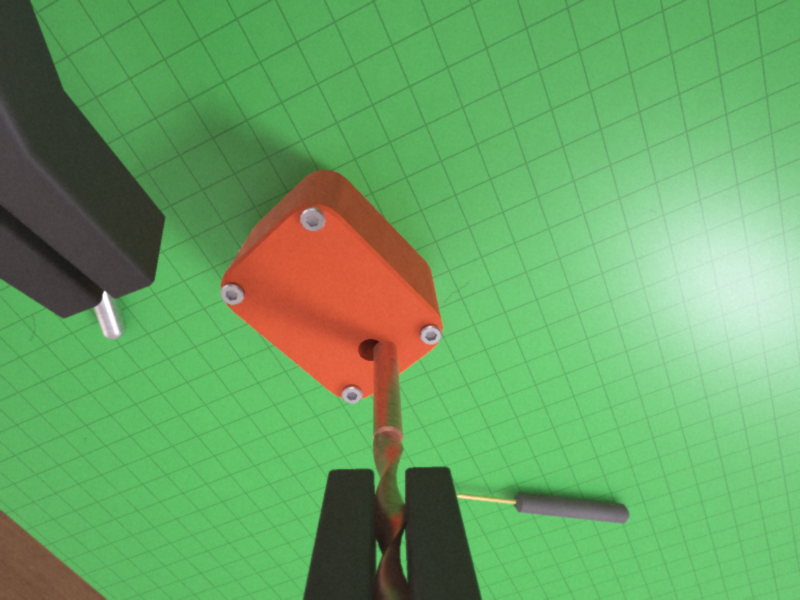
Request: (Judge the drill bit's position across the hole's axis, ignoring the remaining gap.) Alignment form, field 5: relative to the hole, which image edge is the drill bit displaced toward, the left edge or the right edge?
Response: Right edge
